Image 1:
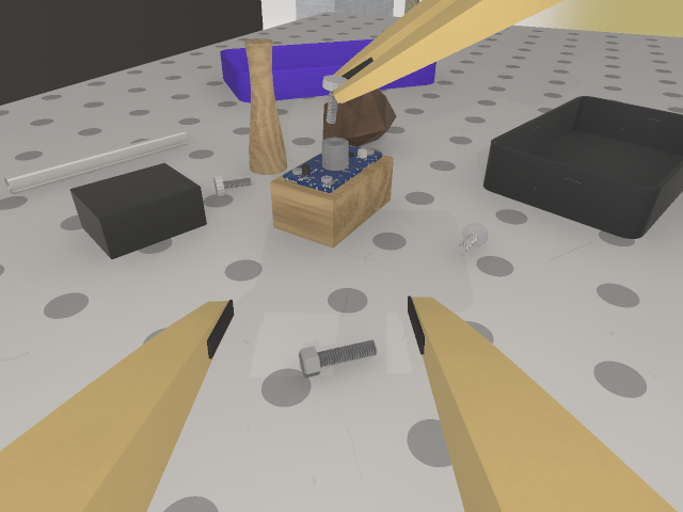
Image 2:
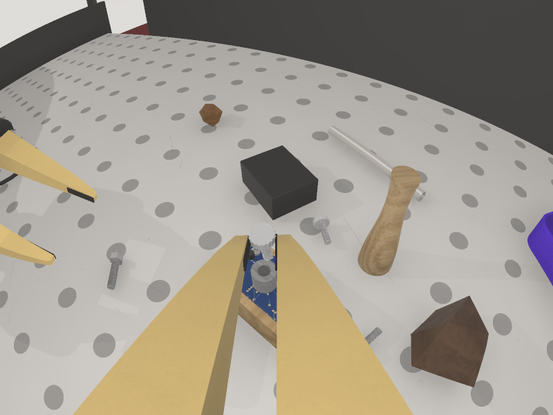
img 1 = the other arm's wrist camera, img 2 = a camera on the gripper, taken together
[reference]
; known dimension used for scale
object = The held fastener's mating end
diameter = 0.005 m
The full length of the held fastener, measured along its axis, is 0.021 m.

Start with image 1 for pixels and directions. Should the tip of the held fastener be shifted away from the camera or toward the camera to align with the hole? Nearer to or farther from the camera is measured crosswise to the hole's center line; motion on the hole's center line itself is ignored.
toward
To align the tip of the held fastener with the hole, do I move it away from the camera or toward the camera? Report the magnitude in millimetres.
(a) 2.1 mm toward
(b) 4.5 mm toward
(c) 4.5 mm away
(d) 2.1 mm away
a
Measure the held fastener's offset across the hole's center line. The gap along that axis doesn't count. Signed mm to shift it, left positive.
-2.2 mm
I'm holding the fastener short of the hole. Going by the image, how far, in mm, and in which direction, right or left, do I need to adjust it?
2.2 mm, right
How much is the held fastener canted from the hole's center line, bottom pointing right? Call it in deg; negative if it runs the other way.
-7
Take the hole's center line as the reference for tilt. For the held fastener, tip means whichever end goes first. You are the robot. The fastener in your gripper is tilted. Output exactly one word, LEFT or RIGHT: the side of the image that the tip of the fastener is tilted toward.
LEFT
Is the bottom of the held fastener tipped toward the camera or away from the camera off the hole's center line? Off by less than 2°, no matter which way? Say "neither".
away
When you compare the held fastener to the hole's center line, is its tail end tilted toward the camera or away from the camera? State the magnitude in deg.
toward, 4°
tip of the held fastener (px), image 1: x=330, y=121
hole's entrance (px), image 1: x=335, y=141
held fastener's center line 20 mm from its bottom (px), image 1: x=335, y=81
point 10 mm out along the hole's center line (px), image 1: x=335, y=122
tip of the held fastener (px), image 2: x=267, y=256
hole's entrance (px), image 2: x=263, y=269
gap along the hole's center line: 9.7 mm
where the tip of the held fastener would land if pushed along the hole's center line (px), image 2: x=268, y=267
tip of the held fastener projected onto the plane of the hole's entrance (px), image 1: x=330, y=140
